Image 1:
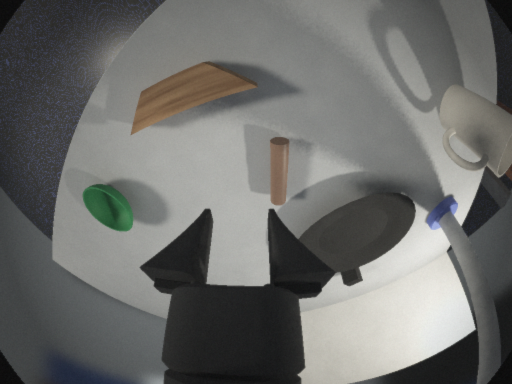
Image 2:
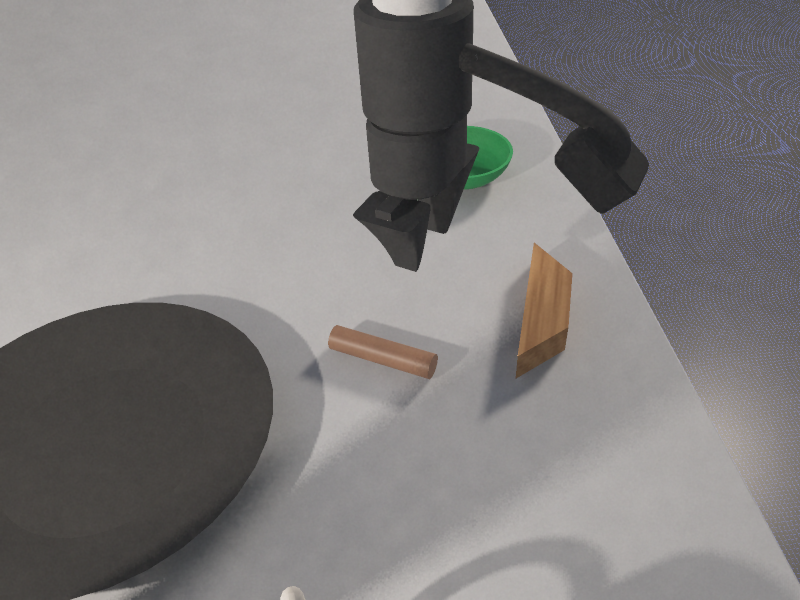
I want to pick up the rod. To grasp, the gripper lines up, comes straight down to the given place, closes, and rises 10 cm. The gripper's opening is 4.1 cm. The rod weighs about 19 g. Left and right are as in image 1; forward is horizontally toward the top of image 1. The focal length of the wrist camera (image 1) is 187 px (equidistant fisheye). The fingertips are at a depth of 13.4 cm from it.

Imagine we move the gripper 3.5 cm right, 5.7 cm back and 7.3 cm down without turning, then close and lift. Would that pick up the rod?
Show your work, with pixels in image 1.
Open fingertips: (257, 200) and (291, 200)
Their height above the table: 0.9 cm
Way in: clear.
The fingers overlap it by 0.9 cm from their tips.
Width at the pads: 1.7 cm
Once gripped, the pads press on it head-on.
Weight: about 19 g
Center of mass: (279, 173), 3.7 cm horizontally from the middle of where it's gripped
The pads can hold that.
Answer: Yes

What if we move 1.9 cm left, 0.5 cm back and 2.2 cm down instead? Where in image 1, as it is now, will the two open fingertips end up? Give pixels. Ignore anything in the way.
(195, 199) and (243, 199)

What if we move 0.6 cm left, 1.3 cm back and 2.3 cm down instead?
(211, 204) and (258, 205)

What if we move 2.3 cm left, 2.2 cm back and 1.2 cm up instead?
(187, 243) and (237, 245)

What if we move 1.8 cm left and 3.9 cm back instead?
(200, 243) and (245, 244)
